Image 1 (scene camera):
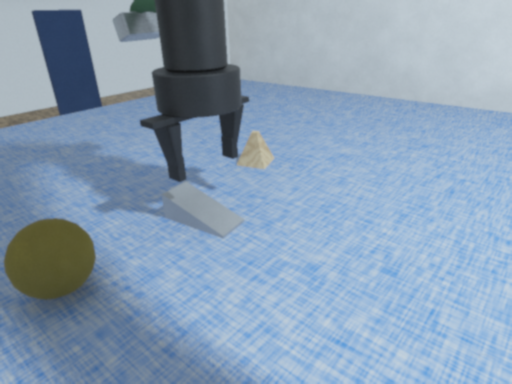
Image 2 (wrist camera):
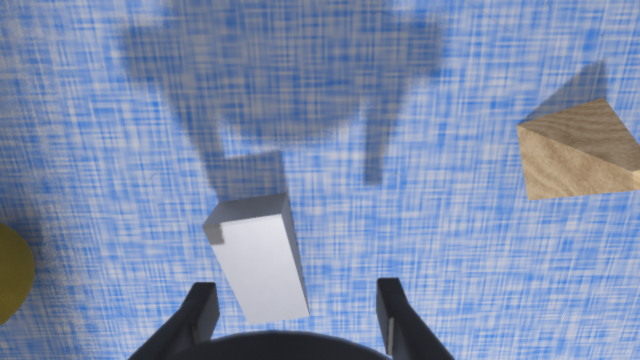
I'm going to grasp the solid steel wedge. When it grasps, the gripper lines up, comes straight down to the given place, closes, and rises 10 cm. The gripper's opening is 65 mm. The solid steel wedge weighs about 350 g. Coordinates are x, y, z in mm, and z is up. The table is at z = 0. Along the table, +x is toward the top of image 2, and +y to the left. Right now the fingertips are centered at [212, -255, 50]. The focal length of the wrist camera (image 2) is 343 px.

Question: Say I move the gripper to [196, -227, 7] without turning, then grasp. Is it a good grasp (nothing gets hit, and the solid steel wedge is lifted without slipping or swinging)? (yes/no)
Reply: yes
